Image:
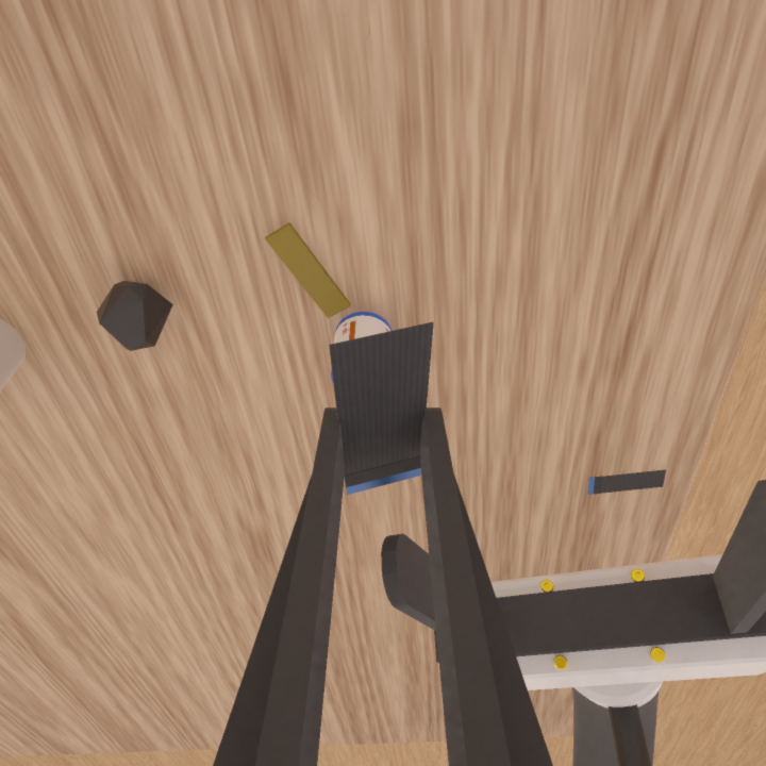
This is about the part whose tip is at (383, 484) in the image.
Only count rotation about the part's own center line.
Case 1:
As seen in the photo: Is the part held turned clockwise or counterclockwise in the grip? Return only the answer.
Counterclockwise
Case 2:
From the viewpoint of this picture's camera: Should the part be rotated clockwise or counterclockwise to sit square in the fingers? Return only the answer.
Clockwise
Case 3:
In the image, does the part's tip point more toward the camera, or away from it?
Away
